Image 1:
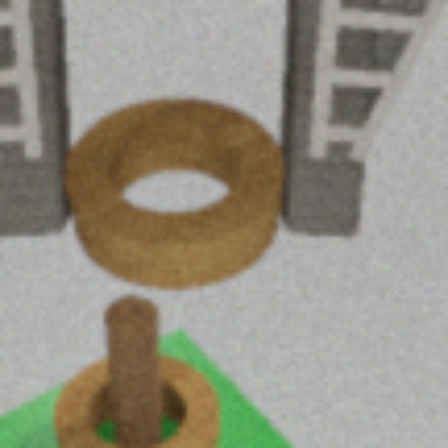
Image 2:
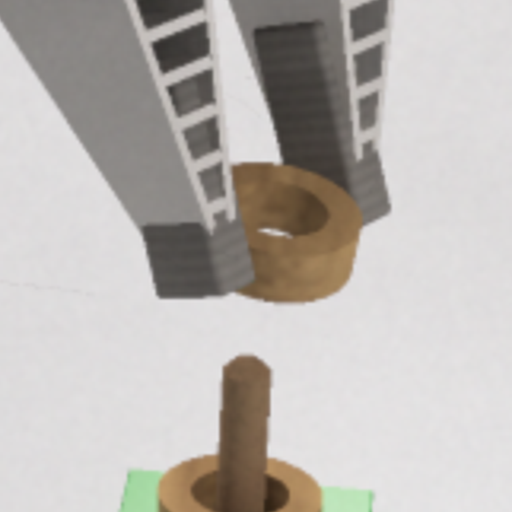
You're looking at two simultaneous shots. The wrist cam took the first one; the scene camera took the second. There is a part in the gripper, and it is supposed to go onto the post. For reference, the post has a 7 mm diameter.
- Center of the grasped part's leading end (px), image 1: (176, 213)
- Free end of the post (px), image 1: (131, 305)
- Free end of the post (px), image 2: (247, 360)
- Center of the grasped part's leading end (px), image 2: (268, 256)
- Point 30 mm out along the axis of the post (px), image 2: (258, 164)
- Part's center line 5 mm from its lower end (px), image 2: (274, 226)
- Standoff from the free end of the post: 1.37 cm
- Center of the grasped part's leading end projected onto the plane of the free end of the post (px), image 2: (263, 344)
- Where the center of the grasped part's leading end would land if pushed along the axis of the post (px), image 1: (176, 296)

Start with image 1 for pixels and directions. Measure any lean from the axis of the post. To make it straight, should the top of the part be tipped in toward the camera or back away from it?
It should be tipped 10.4 degrees back away from the camera.

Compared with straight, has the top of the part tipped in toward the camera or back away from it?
It has tipped 10.4 degrees in toward the camera.

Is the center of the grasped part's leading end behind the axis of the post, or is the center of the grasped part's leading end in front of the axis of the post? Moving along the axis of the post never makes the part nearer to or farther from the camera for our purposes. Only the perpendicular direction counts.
Behind

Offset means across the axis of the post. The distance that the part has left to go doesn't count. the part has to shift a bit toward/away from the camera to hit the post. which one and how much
toward, 1.3 mm

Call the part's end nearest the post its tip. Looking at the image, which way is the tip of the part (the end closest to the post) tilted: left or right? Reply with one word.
right

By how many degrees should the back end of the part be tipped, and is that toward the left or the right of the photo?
2.3°, toward the right.

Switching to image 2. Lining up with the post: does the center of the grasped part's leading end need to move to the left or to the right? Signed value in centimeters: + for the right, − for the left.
-0.21

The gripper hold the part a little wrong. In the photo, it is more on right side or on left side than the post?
Right side

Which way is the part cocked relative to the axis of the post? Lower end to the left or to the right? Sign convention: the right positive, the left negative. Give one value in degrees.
-7.3

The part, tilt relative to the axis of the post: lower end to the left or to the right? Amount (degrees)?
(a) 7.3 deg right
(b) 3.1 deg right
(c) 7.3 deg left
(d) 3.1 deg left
c
